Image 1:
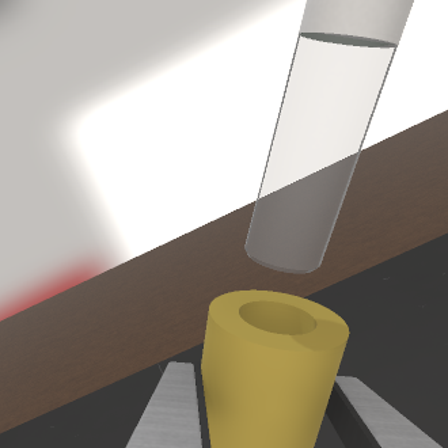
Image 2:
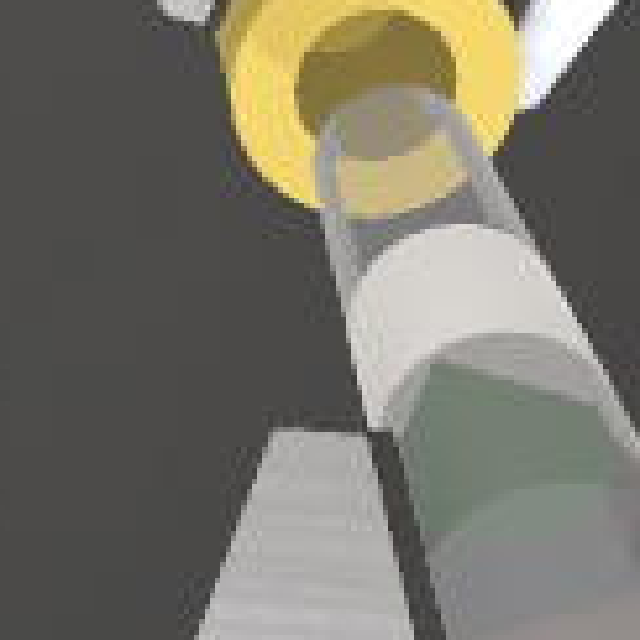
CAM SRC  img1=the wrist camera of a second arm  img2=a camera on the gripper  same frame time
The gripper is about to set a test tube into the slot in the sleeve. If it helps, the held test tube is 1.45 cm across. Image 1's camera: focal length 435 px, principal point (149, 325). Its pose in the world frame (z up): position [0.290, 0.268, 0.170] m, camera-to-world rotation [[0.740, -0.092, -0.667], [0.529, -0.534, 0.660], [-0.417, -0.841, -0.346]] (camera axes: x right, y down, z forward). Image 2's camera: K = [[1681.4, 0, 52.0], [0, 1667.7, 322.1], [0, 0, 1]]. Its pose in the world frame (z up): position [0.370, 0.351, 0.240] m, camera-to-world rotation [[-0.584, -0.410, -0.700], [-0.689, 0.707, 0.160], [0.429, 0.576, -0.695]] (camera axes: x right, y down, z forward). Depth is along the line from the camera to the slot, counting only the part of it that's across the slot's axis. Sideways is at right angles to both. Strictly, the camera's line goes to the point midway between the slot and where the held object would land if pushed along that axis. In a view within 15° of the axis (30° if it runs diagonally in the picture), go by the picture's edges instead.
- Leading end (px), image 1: (280, 259)
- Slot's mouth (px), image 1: (277, 316)
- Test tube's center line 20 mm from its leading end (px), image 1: (313, 150)
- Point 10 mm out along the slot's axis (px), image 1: (287, 269)
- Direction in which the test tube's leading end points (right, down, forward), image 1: [-0.13, 0.85, 0.51]
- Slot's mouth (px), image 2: (376, 87)
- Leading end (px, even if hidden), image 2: (393, 159)
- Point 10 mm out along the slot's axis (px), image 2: (393, 125)
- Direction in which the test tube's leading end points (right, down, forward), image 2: [0.07, -0.41, 0.91]
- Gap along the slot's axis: 11.0 mm
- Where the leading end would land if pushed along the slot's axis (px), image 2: (374, 115)
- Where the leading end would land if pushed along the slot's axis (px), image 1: (269, 310)
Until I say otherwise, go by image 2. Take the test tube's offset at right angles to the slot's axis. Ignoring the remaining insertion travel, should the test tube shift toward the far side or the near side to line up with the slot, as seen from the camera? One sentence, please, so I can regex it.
It should shift toward the near side.
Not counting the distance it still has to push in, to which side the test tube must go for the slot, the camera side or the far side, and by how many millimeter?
To the camera side, 2.6 mm.
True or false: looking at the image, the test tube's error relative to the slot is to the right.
False
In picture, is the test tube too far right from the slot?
No
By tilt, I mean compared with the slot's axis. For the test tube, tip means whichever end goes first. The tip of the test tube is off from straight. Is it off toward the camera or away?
away
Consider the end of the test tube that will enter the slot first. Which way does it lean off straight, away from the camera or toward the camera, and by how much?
Away from the camera, 5°
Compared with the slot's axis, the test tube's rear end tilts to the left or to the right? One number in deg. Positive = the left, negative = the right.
1
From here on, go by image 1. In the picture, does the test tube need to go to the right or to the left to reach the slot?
It needs to go to the right.
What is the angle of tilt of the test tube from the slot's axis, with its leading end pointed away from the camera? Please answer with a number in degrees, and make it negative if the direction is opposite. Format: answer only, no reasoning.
2
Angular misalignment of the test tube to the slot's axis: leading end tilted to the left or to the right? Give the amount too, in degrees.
5° left
